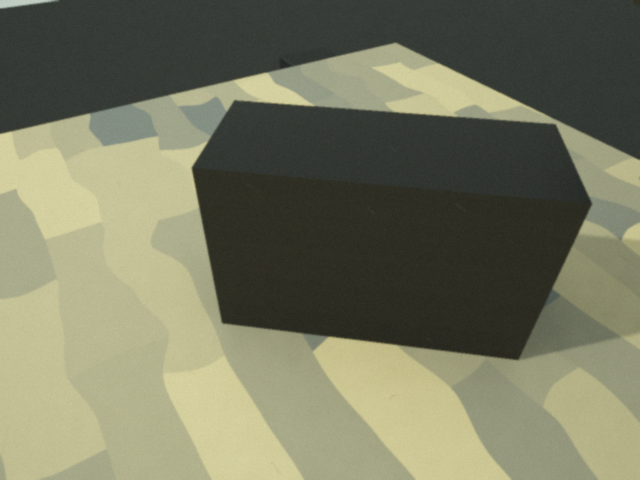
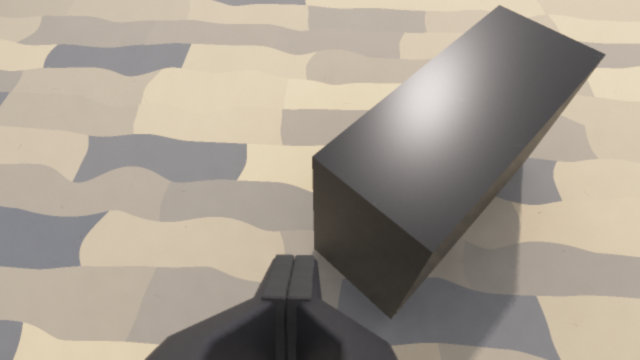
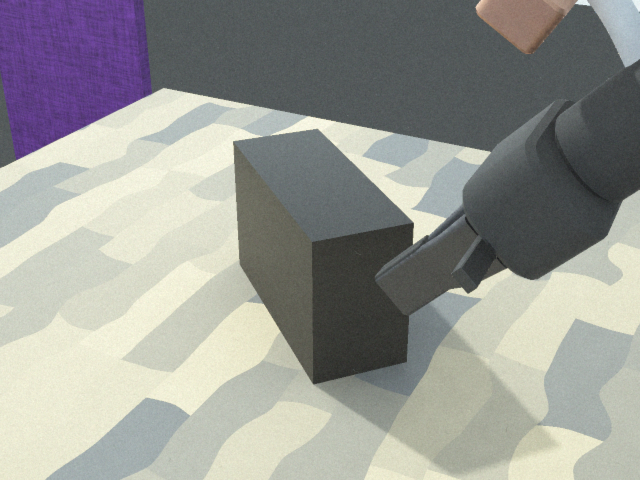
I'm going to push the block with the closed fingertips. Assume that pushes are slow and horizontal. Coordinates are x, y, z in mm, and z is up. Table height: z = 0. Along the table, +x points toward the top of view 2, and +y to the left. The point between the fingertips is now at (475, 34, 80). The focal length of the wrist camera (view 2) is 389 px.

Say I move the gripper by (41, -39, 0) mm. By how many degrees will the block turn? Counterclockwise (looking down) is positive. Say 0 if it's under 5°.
0

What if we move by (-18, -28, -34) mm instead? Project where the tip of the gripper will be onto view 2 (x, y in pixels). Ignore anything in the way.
(364, 356)

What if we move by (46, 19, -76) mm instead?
(272, 251)

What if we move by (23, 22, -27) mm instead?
(251, 257)

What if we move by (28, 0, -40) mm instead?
(300, 257)

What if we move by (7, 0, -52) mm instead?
(300, 308)

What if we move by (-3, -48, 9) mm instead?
(432, 289)

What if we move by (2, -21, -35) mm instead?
(345, 308)
